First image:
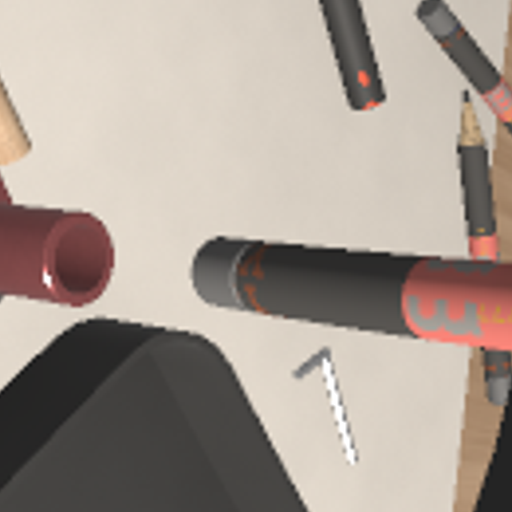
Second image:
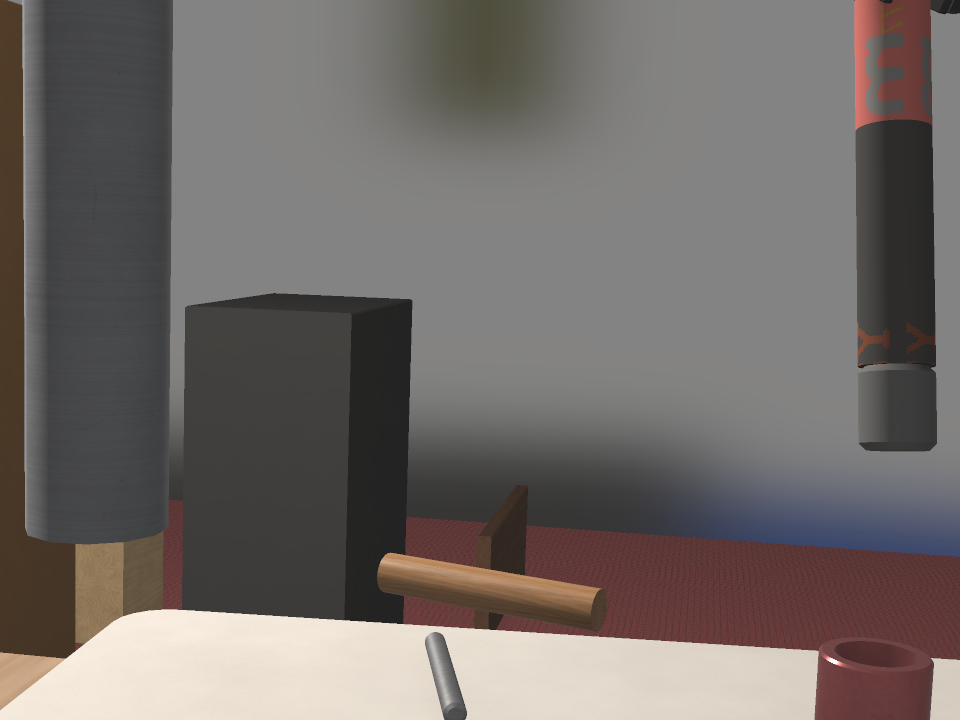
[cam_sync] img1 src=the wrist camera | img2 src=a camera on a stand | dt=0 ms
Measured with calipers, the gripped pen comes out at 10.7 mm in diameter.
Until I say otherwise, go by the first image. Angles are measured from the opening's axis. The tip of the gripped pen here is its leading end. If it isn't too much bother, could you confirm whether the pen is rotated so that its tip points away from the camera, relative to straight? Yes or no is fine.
Yes
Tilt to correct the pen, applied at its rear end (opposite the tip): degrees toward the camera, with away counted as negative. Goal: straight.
-12°
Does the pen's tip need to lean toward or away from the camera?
It needs to lean toward the camera.
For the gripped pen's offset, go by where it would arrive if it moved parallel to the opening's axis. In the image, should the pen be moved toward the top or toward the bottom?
Bottom
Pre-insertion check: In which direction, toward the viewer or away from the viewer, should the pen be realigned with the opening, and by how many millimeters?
Toward the viewer, 1.0 mm
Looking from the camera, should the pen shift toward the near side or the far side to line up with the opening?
Near side
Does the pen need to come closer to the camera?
Yes.
